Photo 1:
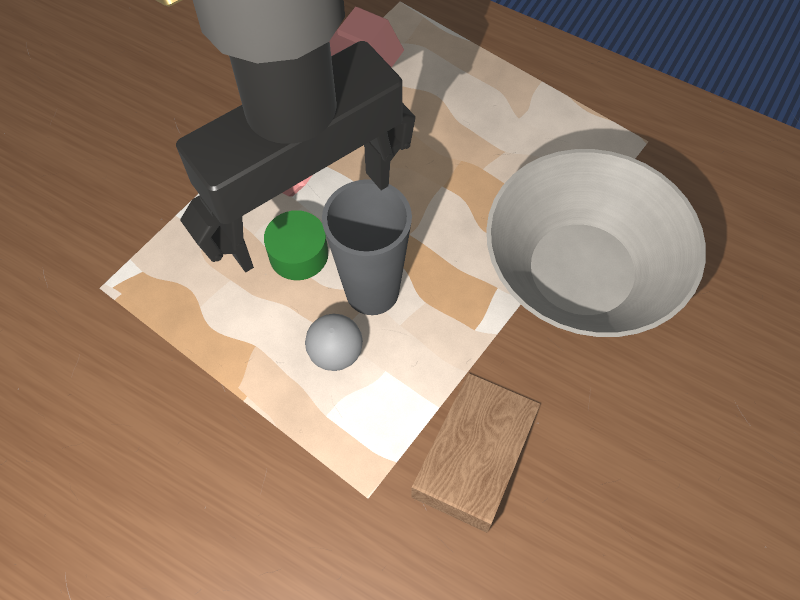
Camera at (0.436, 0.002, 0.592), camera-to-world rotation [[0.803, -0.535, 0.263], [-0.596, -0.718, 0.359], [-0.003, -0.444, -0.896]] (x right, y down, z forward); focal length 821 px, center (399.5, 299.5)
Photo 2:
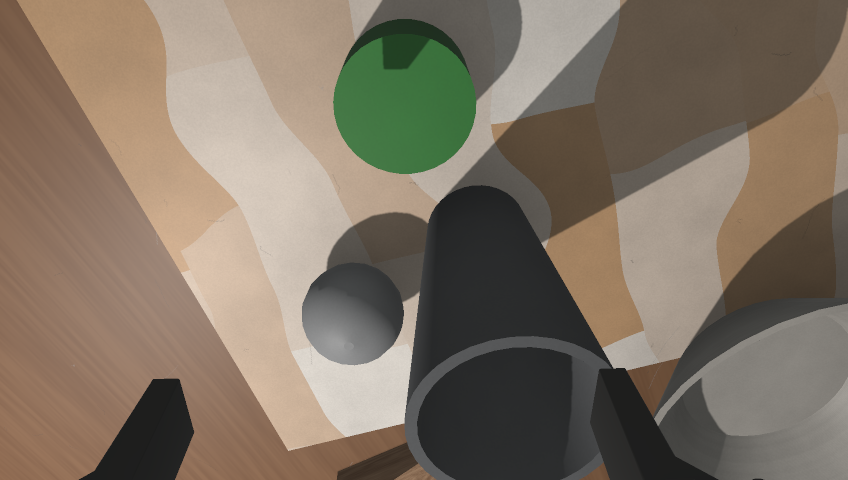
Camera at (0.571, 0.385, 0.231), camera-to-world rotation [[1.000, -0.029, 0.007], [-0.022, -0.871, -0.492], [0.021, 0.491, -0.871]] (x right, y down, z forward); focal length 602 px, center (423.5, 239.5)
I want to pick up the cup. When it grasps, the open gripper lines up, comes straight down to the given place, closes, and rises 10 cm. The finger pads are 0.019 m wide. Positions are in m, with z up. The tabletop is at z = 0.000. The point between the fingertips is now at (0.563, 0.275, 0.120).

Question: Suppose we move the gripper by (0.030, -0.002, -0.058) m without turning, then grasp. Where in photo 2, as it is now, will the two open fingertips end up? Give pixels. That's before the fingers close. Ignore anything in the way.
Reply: (334, 280) and (637, 274)

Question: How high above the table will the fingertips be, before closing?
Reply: 0.062 m

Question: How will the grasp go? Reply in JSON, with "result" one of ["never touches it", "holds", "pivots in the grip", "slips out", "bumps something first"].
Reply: {"result": "holds"}

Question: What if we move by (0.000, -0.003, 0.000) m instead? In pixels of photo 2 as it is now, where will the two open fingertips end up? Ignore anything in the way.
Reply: (190, 416) and (592, 406)

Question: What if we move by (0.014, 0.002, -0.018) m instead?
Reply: (257, 350) and (626, 342)
